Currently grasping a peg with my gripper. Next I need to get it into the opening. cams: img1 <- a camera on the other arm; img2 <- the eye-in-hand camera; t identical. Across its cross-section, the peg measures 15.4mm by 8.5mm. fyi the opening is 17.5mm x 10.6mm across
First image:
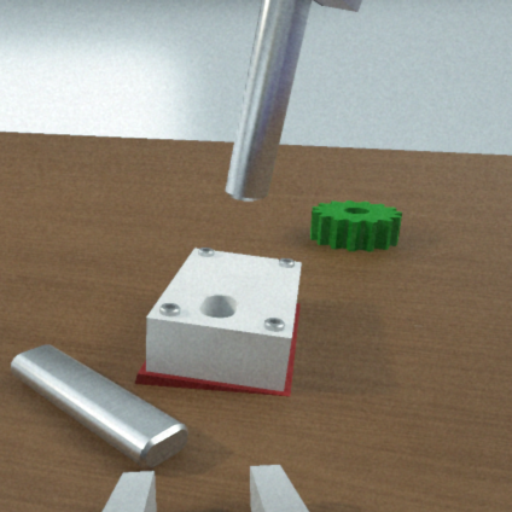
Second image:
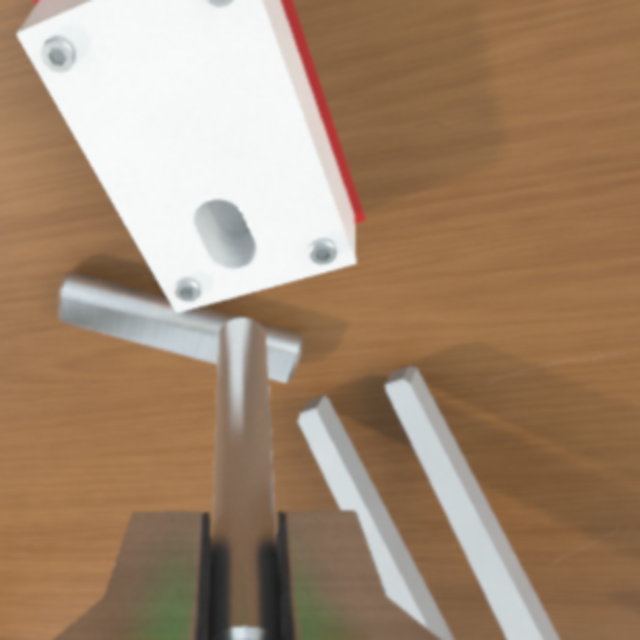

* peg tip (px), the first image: (246, 196)
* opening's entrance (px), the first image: (219, 305)
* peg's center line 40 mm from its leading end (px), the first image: (281, 28)
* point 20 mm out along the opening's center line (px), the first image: (224, 242)
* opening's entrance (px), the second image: (225, 236)
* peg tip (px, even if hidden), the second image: (242, 350)
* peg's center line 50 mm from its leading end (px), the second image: (244, 579)
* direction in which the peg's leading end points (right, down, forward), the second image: [0.01, -0.66, 0.75]
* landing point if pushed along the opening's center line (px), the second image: (255, 239)
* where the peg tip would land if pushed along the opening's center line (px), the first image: (235, 311)
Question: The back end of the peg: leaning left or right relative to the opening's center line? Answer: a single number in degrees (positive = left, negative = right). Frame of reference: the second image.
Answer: -4
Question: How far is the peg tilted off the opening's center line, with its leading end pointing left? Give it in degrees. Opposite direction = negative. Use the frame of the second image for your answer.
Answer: 4
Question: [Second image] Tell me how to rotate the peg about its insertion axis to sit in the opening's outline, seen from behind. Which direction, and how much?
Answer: Counterclockwise, 21 degrees
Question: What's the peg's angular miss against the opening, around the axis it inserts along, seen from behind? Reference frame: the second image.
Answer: 21 degrees clockwise
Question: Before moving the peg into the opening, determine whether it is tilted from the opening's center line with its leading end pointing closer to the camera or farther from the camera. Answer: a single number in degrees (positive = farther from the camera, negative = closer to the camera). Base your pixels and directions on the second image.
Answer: 6
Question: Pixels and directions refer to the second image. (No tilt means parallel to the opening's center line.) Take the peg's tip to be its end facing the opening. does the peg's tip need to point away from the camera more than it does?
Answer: no
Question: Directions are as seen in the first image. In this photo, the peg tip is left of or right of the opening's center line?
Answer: right
